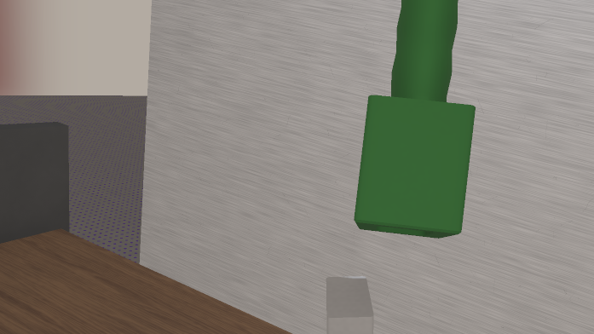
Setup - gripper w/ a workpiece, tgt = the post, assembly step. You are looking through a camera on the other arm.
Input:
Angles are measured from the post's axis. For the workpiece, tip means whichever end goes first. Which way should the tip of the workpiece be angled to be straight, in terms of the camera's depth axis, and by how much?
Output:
Away from the camera, 23°

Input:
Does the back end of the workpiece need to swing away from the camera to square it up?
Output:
No

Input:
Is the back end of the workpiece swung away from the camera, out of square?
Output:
Yes

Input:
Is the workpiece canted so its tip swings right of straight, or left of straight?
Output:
Left

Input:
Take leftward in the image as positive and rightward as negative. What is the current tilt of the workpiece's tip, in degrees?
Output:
5°

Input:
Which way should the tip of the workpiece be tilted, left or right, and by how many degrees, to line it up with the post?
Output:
Right, 5 degrees

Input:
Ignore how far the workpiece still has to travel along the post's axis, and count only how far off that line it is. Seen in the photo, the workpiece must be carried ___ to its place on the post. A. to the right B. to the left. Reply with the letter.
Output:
B
